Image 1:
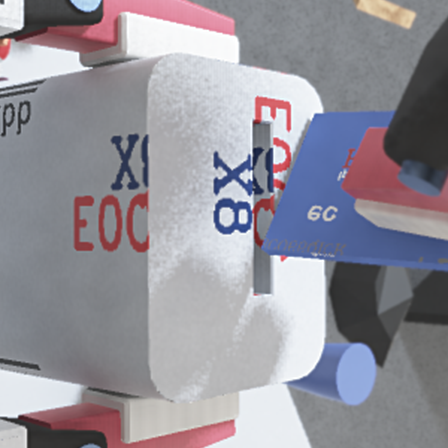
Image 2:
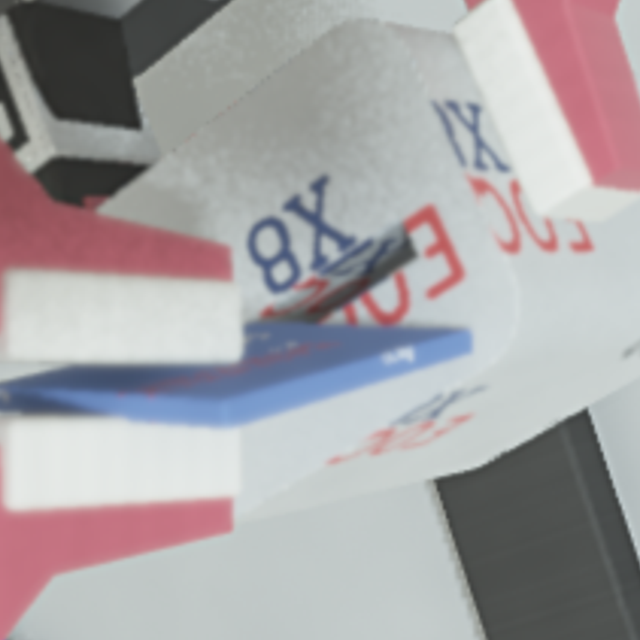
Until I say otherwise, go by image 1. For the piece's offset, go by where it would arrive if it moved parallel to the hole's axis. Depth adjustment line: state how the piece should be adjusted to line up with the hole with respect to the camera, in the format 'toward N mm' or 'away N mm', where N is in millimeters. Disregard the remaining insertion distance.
toward 5.5 mm

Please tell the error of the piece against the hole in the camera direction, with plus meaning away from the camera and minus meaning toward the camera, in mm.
+5.5 mm

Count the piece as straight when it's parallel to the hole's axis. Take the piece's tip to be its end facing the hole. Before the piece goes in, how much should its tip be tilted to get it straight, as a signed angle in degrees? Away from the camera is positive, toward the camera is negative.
+5°

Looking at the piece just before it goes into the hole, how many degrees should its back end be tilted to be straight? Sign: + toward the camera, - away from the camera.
+5°

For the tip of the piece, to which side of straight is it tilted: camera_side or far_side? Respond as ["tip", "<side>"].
["tip", "camera_side"]

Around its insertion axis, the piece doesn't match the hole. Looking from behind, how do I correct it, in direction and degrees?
Counter-clockwise by 29°

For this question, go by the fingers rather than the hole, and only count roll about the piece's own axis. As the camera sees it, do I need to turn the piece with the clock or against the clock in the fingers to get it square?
against

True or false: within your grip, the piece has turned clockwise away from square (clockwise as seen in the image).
True

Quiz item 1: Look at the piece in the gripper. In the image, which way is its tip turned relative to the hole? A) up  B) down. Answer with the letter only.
A

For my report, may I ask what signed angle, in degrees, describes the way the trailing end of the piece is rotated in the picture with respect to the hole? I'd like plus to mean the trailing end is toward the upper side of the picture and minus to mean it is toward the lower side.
-3°

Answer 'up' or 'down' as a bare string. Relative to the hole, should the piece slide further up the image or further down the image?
down
